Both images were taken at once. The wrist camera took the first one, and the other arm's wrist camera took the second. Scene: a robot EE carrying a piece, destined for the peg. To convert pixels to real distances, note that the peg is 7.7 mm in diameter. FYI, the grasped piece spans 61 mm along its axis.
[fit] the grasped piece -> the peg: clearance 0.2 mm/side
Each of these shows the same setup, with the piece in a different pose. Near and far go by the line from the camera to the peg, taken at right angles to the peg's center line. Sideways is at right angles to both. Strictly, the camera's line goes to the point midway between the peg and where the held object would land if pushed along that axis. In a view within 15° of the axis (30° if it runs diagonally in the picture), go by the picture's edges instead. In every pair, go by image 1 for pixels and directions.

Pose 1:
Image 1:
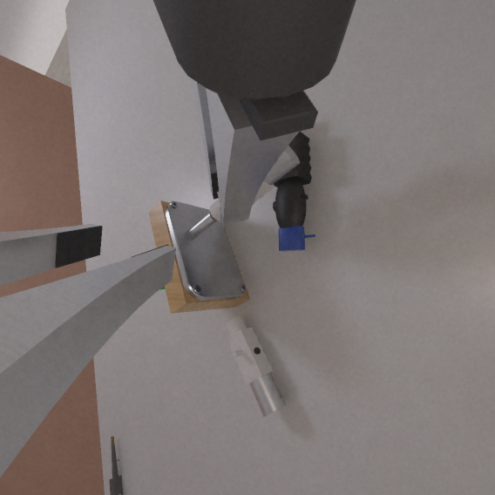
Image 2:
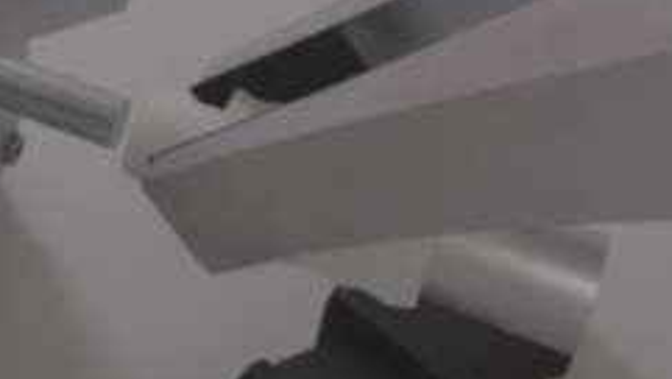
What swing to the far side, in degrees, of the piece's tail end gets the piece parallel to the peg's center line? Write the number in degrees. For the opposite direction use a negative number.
0
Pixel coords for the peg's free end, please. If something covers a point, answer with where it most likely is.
[213, 215]
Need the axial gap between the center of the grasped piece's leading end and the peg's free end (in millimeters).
2.9 mm

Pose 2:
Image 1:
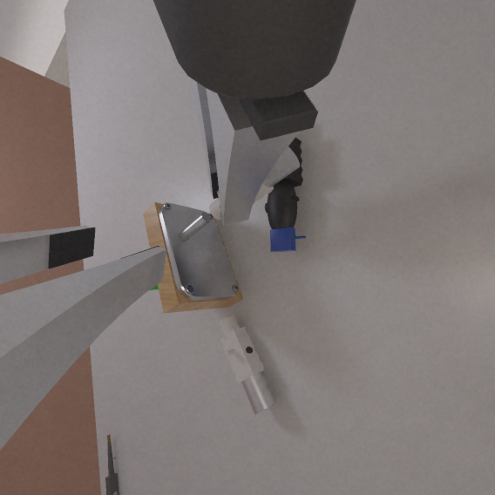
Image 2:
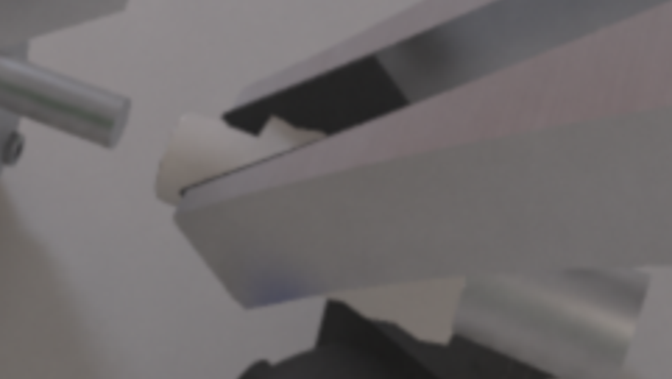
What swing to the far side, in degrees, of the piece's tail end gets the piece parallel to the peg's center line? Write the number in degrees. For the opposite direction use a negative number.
4
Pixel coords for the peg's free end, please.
[206, 217]
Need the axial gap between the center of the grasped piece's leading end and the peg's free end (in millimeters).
8.5 mm
